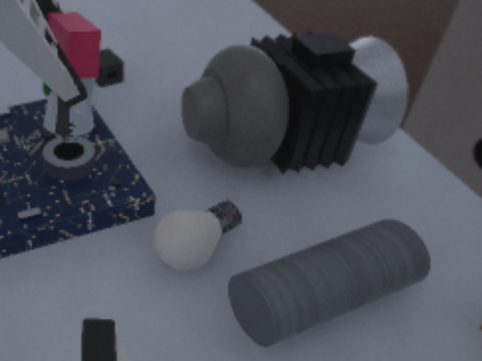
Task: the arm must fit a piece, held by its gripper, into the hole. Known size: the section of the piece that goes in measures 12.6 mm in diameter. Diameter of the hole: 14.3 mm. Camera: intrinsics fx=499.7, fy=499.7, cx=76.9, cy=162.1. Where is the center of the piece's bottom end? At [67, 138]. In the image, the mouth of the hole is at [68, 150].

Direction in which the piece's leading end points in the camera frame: [-0.05, 0.86, 0.51]
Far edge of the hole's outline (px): [68, 141]
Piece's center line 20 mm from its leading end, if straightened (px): [65, 97]
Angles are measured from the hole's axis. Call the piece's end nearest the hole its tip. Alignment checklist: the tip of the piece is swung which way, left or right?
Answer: left
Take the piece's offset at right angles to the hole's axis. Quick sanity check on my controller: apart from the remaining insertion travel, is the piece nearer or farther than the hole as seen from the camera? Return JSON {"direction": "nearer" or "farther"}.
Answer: {"direction": "nearer"}
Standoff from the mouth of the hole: 15.9 mm
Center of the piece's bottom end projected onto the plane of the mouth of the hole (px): [69, 168]
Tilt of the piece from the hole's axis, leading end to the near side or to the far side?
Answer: Near side
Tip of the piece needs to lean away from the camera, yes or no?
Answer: Yes
